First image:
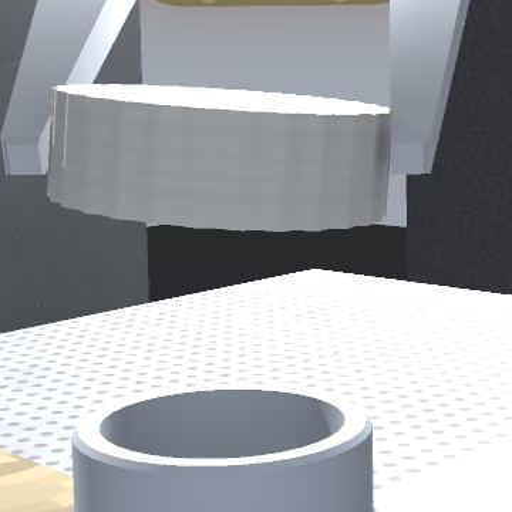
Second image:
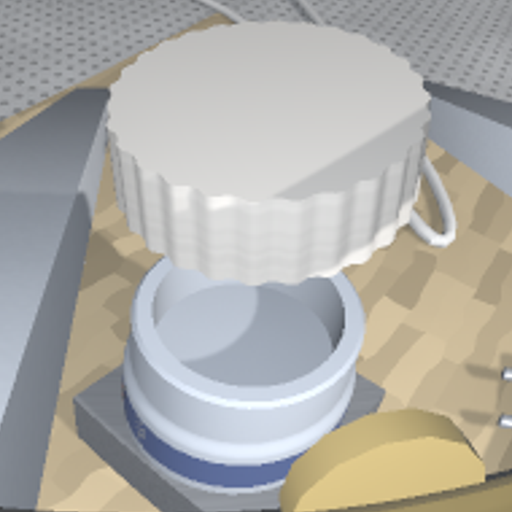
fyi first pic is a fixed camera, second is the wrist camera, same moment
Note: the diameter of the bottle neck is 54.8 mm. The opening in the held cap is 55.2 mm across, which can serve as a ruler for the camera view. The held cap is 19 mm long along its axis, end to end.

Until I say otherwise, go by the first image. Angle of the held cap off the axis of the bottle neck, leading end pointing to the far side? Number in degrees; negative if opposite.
1
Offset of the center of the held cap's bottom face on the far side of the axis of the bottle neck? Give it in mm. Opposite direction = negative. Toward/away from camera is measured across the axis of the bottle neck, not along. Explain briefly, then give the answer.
The first image: leading end at x=217, y=203, bottle neck at x=222, y=421
The second image: leading end at x=267, y=173, bottle neck at x=249, y=309
Let g be the gap along the axis, d the offset away from the first image's camera, and s the offset to the right in the first image
s ≈ 0.1 mm
In the first image it looks 38.4 mm out along the axis: 0.96 g + 0.27 d = 38.4
In the second image it looks 27.2 mm out along the axis: 0.65 g - 0.71 d - 0.27 s = 27.2
Solving: g = 40.4 mm, d = -1.4 mm
Final answer: -1.4
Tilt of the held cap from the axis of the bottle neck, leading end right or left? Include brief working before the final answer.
Leading end at x=217, y=203
10 mm back along its center line: x=221, y=147
If it were straight, that would be at x=216, y=147
The difference has a component of 4.9 px right
At about 5.62 px/mm, that's 4.9 / 5.62 = 0.9 mm
Its tail end leans asin(0.9 / 10) = 5° that way, so its leading end points left
Final answer: left
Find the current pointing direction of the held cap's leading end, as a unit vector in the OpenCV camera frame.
[-0.07, 0.99, 0.11]
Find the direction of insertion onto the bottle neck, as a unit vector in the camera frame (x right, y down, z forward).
[0.02, 1.00, 0.10]
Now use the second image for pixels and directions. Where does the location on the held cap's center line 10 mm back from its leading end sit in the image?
x=267, y=132
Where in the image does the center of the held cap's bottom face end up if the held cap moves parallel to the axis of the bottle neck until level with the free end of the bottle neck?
x=247, y=304
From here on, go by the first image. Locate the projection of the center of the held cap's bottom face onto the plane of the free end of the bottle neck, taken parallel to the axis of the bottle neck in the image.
x=223, y=423
